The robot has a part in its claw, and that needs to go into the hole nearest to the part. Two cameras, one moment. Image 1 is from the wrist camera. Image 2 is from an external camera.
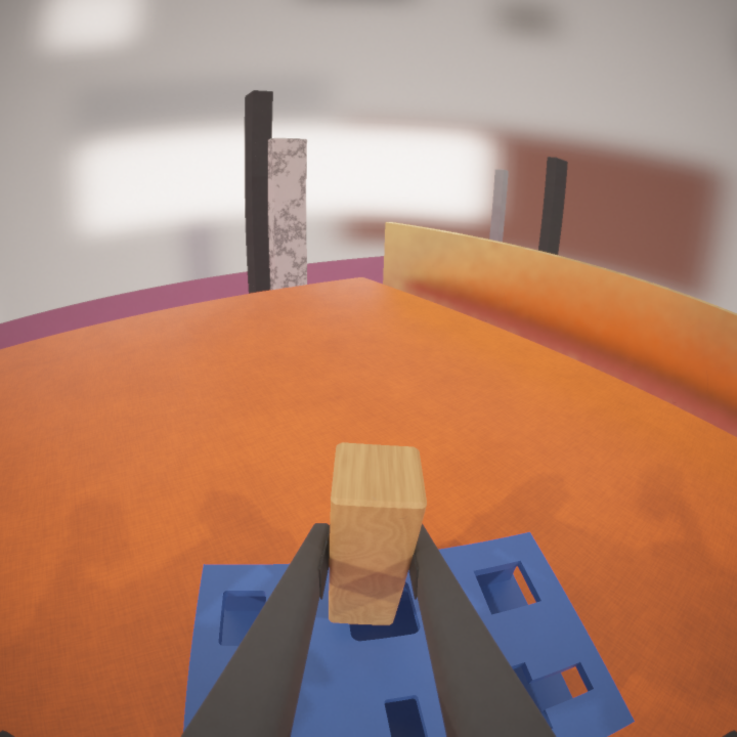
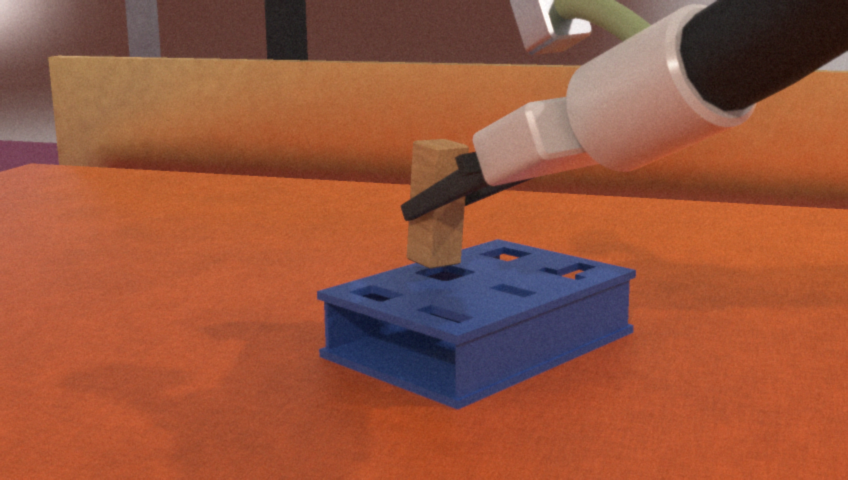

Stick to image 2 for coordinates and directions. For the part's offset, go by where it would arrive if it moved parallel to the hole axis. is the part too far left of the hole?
yes
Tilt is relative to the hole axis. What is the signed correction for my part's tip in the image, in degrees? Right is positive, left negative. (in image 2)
4°
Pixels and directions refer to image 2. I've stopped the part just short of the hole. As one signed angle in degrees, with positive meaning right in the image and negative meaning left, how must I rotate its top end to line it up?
-4°
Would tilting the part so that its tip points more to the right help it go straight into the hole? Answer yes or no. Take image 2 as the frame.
yes
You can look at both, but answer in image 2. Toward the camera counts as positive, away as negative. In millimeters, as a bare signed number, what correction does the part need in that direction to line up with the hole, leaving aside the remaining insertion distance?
-5
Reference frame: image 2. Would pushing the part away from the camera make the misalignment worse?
No
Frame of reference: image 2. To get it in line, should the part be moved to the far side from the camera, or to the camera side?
To the far side from the camera, 5 mm.
